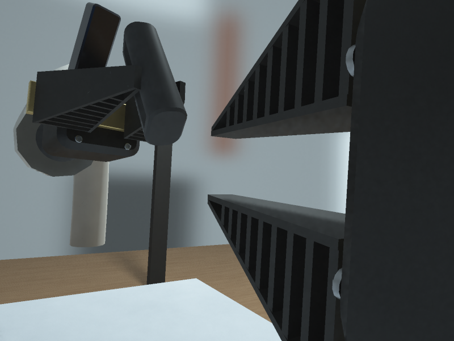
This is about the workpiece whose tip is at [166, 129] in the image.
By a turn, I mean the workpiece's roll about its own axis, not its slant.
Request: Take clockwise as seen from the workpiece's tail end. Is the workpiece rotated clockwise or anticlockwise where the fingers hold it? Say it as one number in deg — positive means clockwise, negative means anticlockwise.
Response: 19

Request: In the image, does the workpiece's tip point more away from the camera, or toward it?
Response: toward
